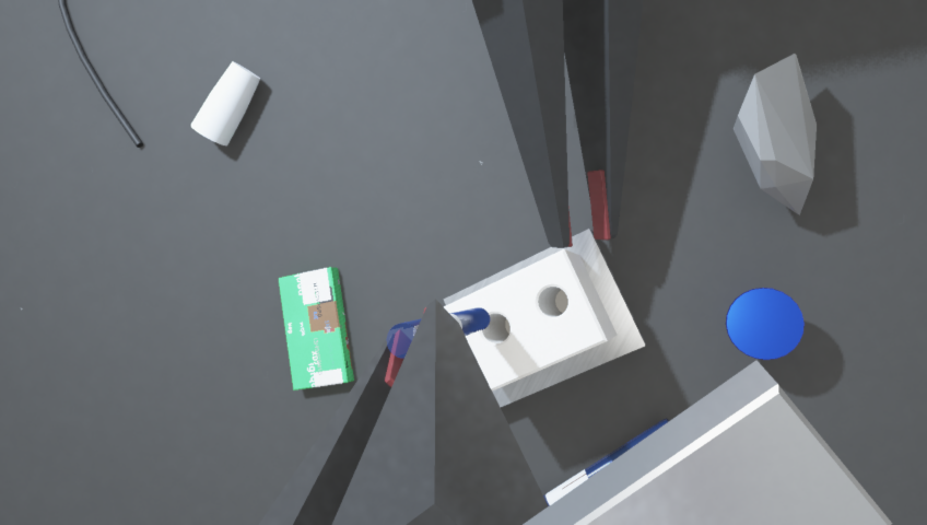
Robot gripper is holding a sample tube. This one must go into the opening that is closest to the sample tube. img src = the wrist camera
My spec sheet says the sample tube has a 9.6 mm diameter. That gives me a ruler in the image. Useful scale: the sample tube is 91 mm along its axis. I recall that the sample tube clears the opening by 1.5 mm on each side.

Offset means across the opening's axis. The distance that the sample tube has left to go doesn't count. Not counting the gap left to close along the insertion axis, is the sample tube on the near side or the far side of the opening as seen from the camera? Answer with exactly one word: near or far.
far
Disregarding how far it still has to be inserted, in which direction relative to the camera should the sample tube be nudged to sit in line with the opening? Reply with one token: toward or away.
toward
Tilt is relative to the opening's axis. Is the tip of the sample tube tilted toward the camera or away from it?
away
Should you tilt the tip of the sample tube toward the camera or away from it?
toward
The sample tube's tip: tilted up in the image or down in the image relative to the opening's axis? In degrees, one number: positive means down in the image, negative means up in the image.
-2
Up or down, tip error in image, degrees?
Up 2°
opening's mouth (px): [495, 328]
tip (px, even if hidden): [479, 318]
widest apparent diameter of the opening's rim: 30 px
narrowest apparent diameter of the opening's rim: 29 px
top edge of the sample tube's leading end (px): [477, 308]
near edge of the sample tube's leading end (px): [489, 317]
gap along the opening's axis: 1.2 cm
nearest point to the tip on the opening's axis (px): [487, 329]
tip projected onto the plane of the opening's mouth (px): [487, 317]
